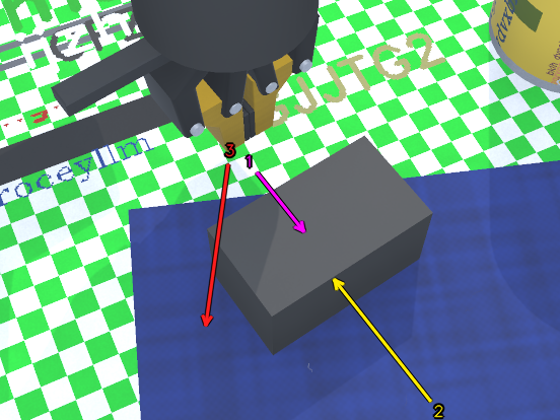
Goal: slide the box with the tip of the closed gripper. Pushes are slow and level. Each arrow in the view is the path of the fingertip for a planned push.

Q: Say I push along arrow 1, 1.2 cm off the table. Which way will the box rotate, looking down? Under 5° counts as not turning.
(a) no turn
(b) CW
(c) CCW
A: a
